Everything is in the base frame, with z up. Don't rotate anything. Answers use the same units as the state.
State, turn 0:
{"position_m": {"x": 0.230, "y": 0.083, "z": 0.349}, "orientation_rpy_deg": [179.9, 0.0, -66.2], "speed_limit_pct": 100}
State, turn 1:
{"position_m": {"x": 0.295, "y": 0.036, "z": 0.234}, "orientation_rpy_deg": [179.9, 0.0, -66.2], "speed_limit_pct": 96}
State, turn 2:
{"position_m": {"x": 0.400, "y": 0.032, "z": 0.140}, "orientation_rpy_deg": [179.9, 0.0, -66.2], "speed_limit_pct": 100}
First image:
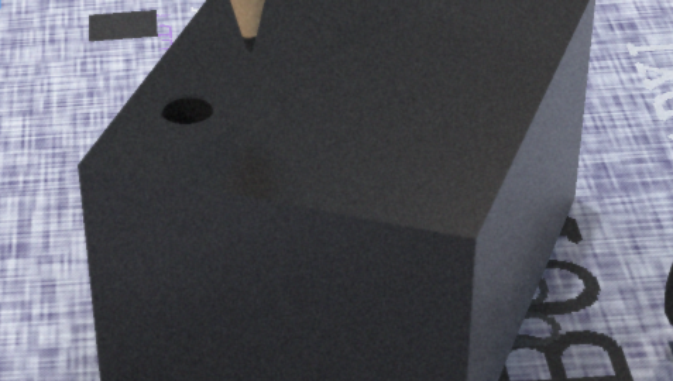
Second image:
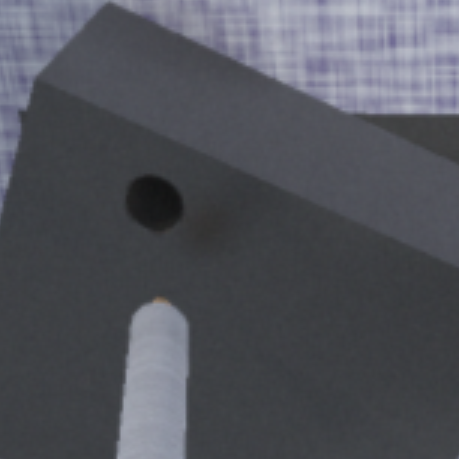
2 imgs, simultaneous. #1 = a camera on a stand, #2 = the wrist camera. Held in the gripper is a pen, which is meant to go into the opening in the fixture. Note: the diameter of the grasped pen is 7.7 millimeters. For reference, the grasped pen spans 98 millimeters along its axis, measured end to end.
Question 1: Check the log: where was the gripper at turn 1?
{"x": 0.295, "y": 0.036, "z": 0.234}
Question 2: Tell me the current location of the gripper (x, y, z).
{"x": 0.400, "y": 0.032, "z": 0.140}
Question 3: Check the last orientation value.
[179.9, 0.0, -66.2]
